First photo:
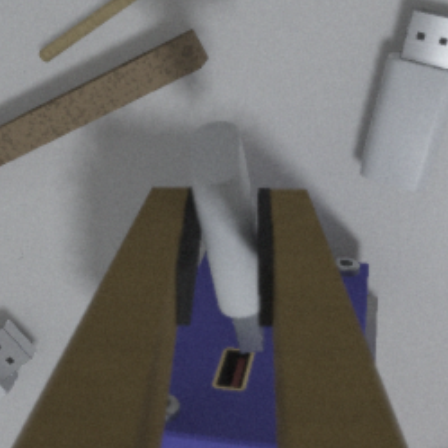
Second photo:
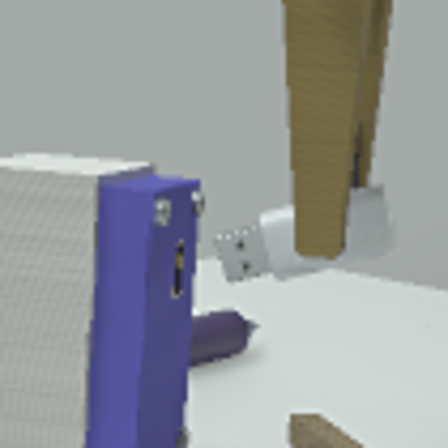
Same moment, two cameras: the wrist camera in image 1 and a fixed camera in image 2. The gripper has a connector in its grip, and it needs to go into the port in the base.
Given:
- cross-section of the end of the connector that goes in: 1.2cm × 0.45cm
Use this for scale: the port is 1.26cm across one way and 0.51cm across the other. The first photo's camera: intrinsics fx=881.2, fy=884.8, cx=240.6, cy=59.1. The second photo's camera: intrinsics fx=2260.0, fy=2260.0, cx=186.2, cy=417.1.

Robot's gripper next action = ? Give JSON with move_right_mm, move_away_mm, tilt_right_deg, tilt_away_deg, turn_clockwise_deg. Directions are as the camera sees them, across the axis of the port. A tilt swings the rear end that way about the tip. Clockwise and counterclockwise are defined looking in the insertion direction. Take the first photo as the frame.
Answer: {"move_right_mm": -3.3, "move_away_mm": 4.7, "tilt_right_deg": 9, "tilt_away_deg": 18, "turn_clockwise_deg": 9}

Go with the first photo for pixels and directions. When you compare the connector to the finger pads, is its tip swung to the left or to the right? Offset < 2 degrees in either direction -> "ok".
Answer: right
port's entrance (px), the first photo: [234, 368]
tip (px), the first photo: [251, 327]
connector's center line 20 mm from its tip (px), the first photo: [235, 251]
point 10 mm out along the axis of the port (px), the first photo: [234, 323]
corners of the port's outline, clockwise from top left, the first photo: [227, 349], [251, 352], [241, 389], [215, 386]
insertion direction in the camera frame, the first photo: [-0.01, 0.97, 0.25]
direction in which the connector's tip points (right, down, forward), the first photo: [0.15, 0.84, 0.53]
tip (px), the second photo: [222, 259]
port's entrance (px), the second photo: [178, 269]
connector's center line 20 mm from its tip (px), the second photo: [300, 239]
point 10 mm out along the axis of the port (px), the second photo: [217, 273]
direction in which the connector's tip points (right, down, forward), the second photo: [-0.95, 0.22, 0.21]
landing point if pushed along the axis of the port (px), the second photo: [175, 254]
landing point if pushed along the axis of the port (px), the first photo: [250, 383]

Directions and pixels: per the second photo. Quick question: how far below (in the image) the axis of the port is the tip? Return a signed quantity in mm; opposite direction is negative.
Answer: -3.6

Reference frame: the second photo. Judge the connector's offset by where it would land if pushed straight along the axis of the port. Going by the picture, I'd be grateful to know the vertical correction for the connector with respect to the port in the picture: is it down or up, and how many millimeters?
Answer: Down, 3.6 mm
